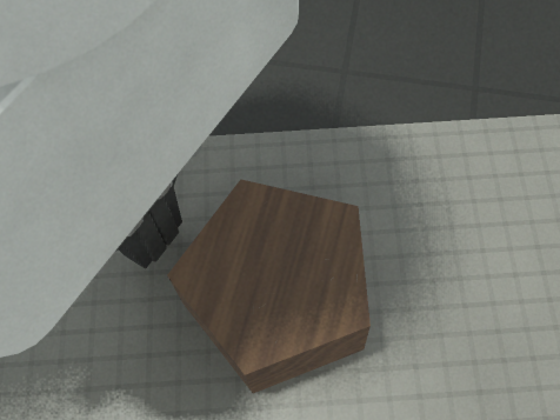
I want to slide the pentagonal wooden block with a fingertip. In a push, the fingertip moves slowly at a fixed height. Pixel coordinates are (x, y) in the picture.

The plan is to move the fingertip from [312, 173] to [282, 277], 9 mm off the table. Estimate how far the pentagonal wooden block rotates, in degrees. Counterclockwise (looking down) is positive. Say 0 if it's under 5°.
0
